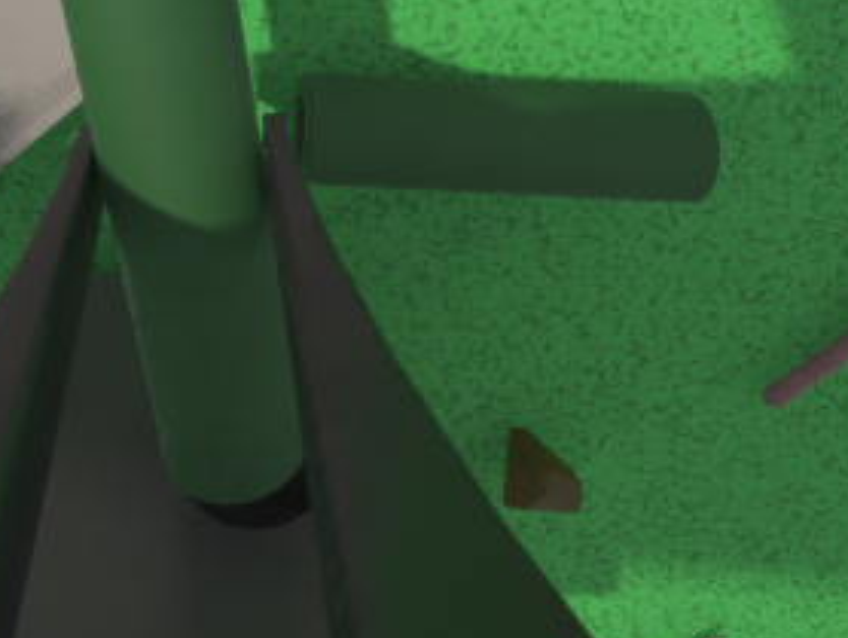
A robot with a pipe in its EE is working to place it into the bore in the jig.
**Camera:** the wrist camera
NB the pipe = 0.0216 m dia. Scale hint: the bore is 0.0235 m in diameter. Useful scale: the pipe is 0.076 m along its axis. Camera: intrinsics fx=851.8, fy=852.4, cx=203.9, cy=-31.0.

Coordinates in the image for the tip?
(235, 438)

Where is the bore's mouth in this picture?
(256, 458)

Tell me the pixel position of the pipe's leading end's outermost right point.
(307, 427)

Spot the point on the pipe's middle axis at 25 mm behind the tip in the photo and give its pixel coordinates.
(208, 297)

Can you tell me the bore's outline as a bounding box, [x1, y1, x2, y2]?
[181, 399, 332, 529]

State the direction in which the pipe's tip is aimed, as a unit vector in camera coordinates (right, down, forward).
[0.16, 0.94, 0.28]

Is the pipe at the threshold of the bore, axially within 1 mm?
no

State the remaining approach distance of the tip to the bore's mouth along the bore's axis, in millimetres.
8.2 mm

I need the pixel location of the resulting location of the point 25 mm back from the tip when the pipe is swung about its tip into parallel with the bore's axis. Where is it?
(221, 298)

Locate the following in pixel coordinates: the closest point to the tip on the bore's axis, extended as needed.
(252, 417)

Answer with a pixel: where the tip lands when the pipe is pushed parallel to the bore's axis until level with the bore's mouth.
(239, 481)

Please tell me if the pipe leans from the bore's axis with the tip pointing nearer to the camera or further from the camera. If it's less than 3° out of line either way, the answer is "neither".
neither

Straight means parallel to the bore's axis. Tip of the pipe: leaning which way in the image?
Right

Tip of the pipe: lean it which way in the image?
Left

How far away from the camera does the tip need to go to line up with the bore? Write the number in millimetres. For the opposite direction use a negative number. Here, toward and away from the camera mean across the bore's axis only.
3.6

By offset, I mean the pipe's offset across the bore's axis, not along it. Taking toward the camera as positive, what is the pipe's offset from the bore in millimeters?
3.6 mm

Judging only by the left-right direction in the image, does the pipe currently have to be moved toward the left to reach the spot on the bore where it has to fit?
No

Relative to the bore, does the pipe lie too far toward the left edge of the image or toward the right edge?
It lies too far toward the left edge.
